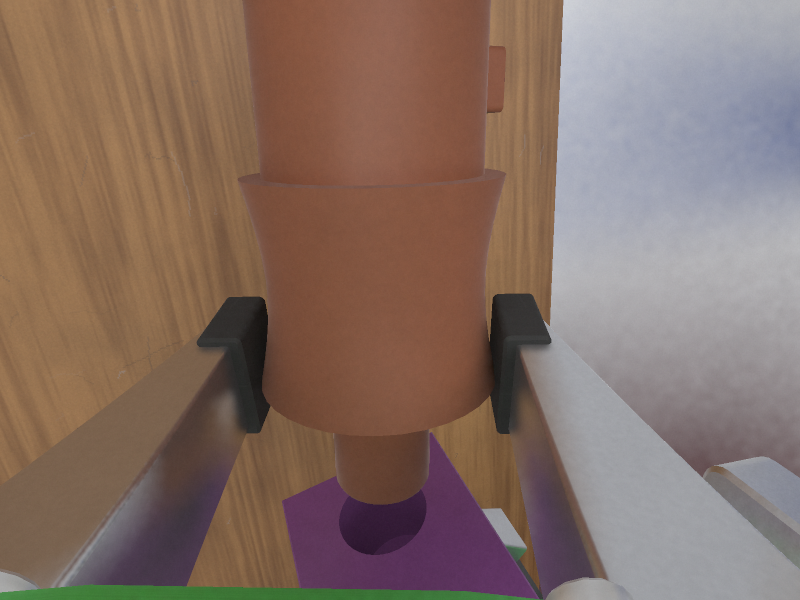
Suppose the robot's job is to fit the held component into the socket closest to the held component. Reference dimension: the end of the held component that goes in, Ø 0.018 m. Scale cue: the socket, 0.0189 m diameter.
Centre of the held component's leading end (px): [383, 473]
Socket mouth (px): [382, 512]
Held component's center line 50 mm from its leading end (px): [374, 216]
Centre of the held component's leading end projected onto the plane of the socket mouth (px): [397, 515]
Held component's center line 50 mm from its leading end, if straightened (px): [303, 243]
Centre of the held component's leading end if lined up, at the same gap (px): [367, 470]
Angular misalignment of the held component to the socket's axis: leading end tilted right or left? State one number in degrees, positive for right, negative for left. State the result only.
-14
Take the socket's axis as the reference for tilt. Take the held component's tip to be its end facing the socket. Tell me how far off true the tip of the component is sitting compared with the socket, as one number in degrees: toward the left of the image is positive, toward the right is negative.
14°
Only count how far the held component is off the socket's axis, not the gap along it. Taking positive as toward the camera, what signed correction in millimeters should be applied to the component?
-2 mm
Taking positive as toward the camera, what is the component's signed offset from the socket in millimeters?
+2 mm
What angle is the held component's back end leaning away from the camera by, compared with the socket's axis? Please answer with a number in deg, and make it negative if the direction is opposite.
8
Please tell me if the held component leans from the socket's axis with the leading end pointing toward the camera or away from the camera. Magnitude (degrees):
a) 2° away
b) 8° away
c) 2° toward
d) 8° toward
d
